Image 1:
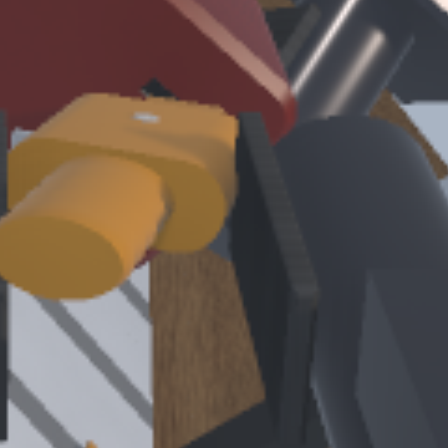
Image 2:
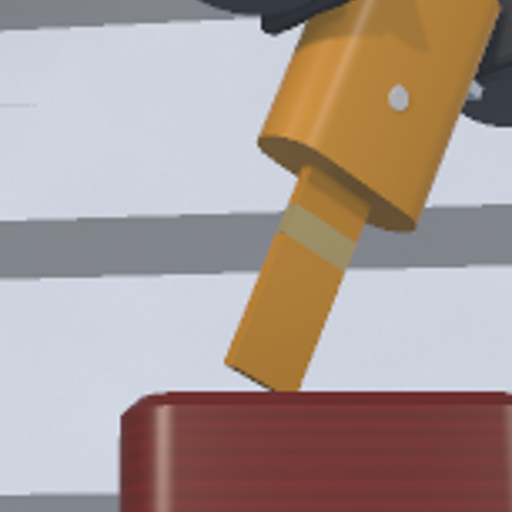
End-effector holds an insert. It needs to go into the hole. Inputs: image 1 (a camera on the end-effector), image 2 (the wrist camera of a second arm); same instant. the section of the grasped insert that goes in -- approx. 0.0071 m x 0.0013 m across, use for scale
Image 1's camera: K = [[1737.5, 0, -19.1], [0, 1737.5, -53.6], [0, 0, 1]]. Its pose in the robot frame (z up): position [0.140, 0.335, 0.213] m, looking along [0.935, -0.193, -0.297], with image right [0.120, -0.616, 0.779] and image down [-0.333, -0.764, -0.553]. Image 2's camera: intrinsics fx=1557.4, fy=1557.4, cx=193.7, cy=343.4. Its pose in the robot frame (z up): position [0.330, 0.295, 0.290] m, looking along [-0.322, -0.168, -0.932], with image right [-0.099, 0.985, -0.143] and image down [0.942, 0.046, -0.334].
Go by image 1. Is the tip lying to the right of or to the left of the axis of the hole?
right
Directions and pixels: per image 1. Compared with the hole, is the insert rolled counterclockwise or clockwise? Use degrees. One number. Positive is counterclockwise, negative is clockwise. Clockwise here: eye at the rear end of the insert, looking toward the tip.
38
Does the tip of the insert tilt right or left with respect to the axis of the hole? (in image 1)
right
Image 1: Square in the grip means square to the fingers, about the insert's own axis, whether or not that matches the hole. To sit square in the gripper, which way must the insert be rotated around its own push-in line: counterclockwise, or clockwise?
It must be rotated counterclockwise, by 6 degrees.
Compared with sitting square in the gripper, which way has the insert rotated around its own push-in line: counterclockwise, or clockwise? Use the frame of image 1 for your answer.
It has rotated clockwise, by 6 degrees.
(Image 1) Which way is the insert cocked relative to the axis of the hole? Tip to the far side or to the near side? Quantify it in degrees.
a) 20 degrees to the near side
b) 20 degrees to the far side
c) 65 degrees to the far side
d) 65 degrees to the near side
b
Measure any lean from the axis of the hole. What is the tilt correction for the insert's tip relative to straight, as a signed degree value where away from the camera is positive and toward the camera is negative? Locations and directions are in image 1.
-20°
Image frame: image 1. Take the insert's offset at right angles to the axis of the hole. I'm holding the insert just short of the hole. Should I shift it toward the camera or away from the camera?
I should shift it away from the camera.
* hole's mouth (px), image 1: (174, 108)
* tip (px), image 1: (185, 108)
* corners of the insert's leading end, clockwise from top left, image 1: (150, 95), (224, 107), (222, 120), (148, 108)
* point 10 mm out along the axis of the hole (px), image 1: (185, 157)
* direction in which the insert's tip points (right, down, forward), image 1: [0.25, -0.07, 0.96]
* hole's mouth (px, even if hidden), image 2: (256, 413)
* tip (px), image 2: (259, 382)
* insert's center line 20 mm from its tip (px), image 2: (346, 164)
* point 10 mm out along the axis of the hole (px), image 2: (255, 295)
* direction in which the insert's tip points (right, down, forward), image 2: [-0.37, 0.90, -0.21]
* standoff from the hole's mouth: 2.2 mm
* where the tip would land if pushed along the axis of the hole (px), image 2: (259, 409)
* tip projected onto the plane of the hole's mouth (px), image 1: (183, 98)
